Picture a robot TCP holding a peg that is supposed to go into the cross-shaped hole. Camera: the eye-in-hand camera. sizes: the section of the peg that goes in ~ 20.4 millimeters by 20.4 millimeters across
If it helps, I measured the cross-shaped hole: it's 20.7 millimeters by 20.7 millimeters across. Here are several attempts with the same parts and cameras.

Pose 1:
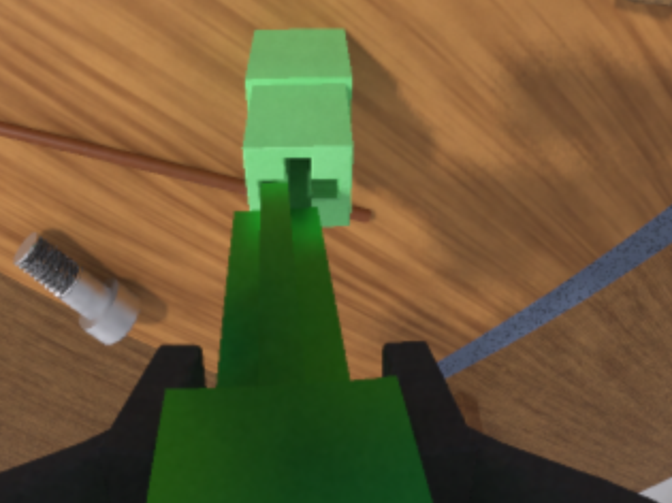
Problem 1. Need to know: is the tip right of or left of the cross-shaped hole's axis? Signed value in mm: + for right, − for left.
-5.5
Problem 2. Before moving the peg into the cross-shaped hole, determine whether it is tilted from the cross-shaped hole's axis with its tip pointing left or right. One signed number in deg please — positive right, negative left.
-3
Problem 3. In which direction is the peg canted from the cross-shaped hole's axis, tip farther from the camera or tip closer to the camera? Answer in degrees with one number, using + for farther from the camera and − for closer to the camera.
+16
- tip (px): (276, 220)
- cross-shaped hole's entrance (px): (299, 190)
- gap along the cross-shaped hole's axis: 11.9 mm

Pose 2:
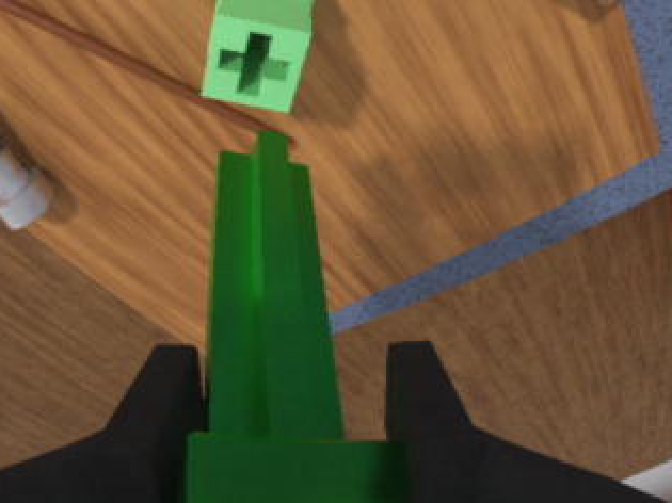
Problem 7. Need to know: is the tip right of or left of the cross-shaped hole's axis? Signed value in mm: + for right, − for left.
+4.2
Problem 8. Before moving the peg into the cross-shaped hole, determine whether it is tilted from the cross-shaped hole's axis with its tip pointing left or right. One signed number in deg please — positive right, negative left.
-3
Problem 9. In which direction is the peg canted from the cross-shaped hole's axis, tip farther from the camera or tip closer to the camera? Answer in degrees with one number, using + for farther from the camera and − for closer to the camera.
0
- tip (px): (261, 168)
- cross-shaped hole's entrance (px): (254, 66)
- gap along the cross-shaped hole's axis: 43.8 mm

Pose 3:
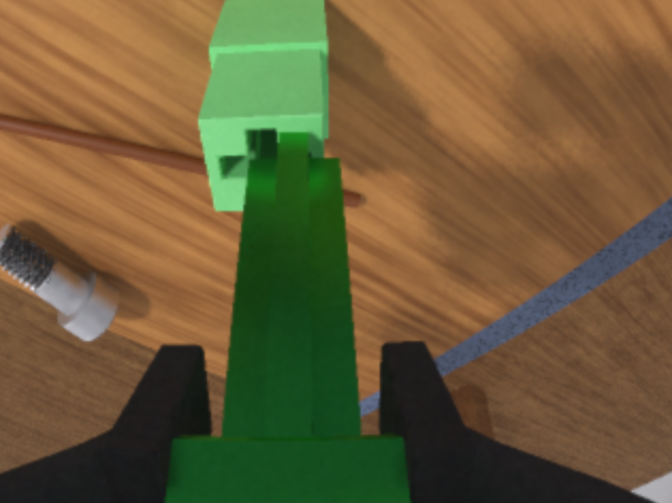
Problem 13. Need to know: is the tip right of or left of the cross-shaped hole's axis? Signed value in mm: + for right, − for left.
+6.8
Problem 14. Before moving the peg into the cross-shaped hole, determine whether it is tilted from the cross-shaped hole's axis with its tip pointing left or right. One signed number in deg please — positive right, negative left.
0
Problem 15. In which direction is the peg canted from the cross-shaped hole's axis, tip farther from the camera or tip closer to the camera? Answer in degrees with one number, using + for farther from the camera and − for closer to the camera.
0
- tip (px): (294, 169)
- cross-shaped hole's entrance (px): (265, 167)
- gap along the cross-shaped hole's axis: 1.1 mm

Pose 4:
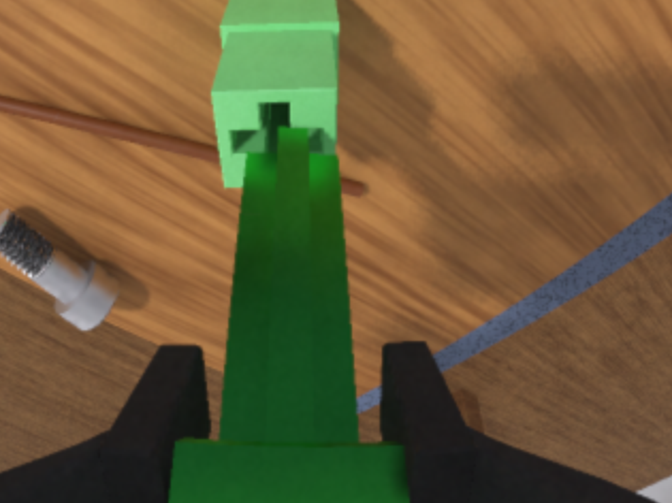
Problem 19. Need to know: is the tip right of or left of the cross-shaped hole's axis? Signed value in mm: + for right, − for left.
+3.7
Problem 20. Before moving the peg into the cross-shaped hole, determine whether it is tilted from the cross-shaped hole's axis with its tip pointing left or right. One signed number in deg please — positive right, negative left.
0
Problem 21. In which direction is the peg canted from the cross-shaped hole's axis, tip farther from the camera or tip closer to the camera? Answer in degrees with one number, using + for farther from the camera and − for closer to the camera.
-2
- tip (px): (292, 164)
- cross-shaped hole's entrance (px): (276, 142)
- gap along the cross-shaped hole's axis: 4.4 mm

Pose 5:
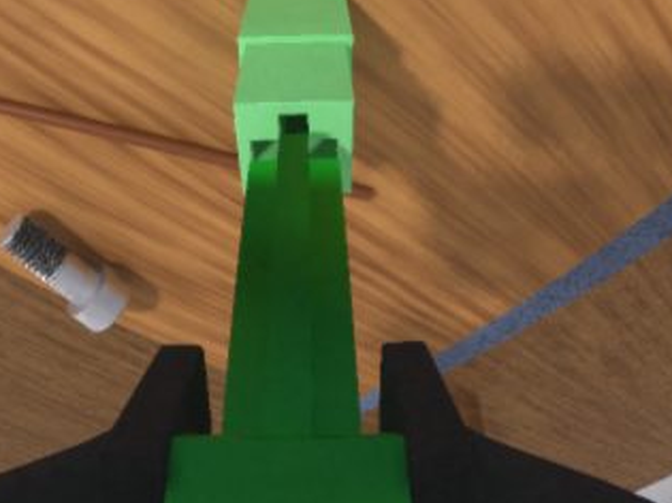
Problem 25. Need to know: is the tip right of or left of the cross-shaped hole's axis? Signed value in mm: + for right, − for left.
0.0
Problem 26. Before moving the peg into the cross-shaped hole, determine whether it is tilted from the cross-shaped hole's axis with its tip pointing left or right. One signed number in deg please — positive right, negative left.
0
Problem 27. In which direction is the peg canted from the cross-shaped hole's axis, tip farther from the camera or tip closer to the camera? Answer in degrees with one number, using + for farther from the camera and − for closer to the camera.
0
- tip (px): (295, 170)
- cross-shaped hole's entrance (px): (295, 151)
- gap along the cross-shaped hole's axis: 7.3 mm

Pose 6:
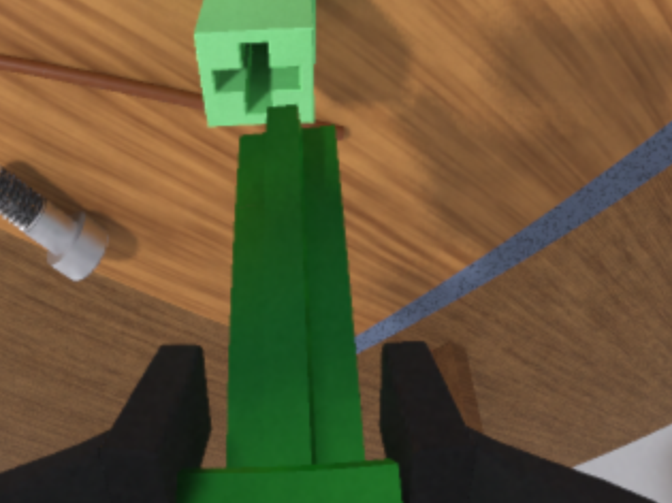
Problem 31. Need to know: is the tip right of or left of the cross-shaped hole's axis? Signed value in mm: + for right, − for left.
+7.5
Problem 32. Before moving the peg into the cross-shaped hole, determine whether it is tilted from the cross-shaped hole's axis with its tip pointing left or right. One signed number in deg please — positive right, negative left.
0
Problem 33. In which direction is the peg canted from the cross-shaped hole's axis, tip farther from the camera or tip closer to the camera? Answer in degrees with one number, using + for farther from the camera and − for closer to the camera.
-6
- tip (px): (289, 140)
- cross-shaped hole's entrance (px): (257, 80)
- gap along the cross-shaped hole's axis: 20.0 mm

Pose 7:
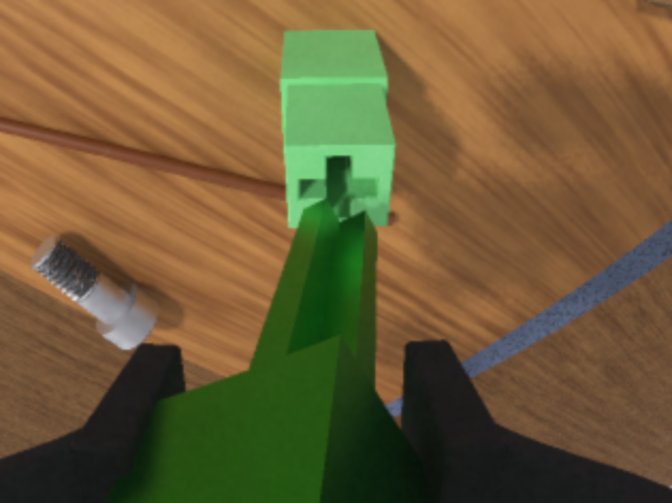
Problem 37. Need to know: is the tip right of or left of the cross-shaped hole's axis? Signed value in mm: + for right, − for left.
-2.1
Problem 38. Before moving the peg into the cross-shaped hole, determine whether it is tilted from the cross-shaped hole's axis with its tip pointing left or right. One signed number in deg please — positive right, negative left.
+5
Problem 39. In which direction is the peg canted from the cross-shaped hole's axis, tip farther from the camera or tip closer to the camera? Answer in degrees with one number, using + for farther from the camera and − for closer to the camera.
+20
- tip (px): (334, 237)
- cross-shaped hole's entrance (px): (339, 189)
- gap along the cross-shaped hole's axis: 12.5 mm
